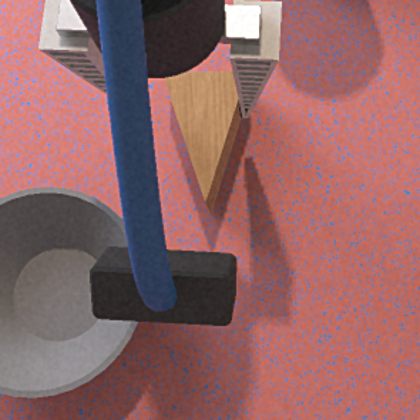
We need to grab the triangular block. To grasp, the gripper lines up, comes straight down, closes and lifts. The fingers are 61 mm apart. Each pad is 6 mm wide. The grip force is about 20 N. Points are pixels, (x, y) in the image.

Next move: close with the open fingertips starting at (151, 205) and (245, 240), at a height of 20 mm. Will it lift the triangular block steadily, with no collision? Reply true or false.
false
